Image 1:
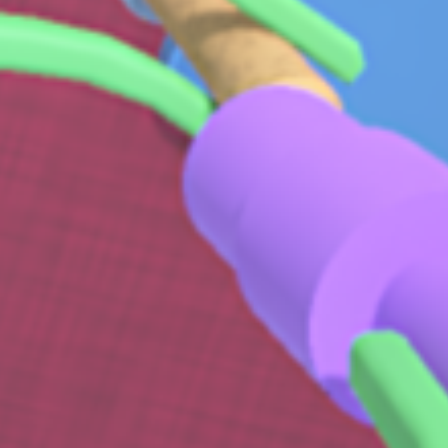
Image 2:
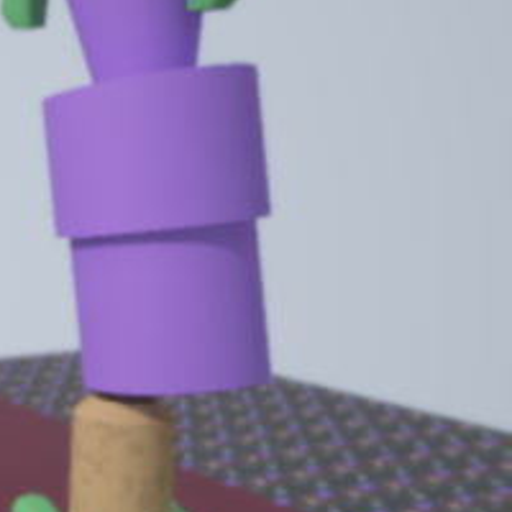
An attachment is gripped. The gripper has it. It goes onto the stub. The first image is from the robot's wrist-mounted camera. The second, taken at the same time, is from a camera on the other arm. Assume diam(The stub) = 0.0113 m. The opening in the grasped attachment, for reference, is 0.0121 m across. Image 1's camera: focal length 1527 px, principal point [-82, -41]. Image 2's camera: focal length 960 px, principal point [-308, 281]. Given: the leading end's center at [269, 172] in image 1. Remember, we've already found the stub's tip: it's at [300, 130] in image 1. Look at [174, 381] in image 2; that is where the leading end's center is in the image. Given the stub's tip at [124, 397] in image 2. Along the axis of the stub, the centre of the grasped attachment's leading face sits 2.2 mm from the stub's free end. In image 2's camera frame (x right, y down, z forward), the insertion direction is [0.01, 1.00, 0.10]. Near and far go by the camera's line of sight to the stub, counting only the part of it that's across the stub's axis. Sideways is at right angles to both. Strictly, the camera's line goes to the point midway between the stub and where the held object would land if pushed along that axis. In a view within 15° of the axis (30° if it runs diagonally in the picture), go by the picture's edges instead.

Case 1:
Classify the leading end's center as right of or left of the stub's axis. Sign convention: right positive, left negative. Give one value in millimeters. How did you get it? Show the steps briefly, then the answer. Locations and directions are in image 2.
Leading end at [174, 381], stub at [124, 397]
Gap along the axis ≈ 2.2 mm
Pushed straight on, it lands at [173, 399]
Its miss has a component of 49.5 px right
Scale that way ≈ 9.26 px/mm
Offset = 49.5 / 9.26 = 5.3 mm
Answer: 5.3

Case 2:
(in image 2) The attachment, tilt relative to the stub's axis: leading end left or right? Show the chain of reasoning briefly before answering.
Leading end at [174, 381]
30 mm back along its center line: [149, 130]
If it were straight, that would be at [185, 126]
The difference has a component of 36.5 px left
At about 9.51 px/mm, that's 36.5 / 9.51 = 3.8 mm
Its back end leans asin(3.8 / 30) = 7° that way, so its leading end points right
Answer: right

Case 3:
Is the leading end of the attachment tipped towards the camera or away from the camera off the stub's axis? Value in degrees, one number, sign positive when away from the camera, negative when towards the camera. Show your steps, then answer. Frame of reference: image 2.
If it were straight, the attachment would be seen about 80° from end-on
It's seen about 80° from end-on
Its back end leans 80 - 80 = 0°
Answer: 0

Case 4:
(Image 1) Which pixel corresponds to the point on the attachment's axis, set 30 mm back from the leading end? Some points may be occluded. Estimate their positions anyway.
[402, 287]

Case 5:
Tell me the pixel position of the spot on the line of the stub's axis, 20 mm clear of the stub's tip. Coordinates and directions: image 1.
[362, 206]

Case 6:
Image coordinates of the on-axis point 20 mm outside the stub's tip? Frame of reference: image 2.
[130, 231]

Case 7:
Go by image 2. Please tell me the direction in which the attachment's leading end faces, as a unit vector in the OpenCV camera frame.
[0.11, 0.99, 0.03]

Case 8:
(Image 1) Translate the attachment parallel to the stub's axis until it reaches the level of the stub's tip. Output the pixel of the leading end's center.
[263, 164]

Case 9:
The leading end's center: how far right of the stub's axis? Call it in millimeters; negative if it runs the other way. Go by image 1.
-3.9

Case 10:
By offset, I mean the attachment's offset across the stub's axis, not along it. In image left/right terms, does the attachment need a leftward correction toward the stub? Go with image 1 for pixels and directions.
No

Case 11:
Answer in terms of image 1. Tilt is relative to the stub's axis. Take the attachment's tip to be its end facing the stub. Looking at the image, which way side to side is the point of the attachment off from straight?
Left

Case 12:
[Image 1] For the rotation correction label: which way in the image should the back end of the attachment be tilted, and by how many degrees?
Left, 7°
